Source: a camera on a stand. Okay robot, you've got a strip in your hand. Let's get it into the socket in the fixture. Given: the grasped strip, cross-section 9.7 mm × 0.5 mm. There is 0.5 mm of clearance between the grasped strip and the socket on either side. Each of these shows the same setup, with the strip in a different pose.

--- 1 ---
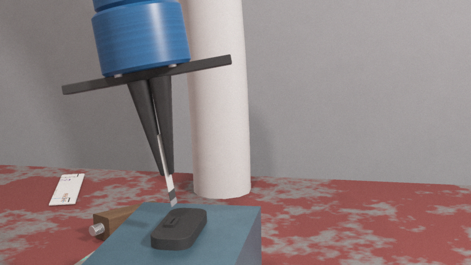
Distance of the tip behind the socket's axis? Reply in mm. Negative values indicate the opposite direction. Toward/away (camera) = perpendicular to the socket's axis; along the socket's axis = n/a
2

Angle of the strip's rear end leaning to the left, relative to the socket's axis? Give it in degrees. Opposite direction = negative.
9
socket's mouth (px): [172, 220]
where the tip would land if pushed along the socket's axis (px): [174, 219]
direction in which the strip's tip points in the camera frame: [0.18, 0.97, 0.17]
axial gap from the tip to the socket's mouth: 10 mm

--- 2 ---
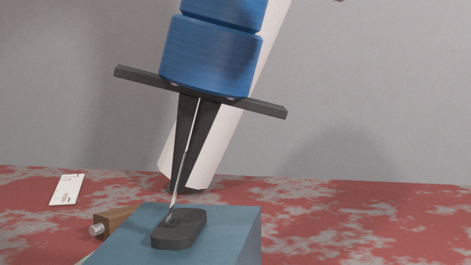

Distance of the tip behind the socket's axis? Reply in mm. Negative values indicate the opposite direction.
-5

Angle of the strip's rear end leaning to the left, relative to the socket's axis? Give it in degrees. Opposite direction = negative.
-16
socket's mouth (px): [172, 220]
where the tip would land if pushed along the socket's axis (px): [168, 223]
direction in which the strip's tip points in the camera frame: [-0.26, 0.93, 0.26]
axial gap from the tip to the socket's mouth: 3 mm

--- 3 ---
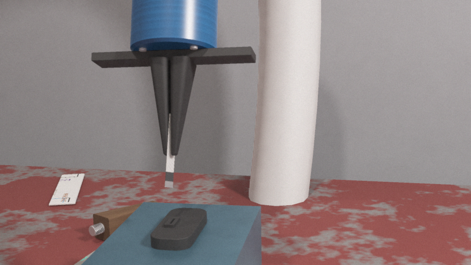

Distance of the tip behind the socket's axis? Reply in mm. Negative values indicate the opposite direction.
2

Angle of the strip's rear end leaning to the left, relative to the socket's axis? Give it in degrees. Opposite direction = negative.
-6
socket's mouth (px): [172, 220]
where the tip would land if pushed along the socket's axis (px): [170, 219]
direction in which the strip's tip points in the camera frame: [-0.05, 0.99, -0.11]
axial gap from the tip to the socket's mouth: 22 mm

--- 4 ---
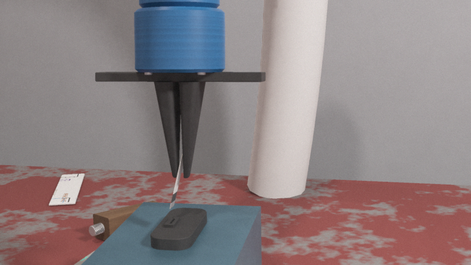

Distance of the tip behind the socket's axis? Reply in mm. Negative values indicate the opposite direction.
6

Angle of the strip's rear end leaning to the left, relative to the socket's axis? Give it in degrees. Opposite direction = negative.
-15
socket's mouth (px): [172, 220]
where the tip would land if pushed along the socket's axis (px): [172, 217]
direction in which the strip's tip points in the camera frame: [-0.23, 0.96, 0.15]
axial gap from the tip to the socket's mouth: 7 mm
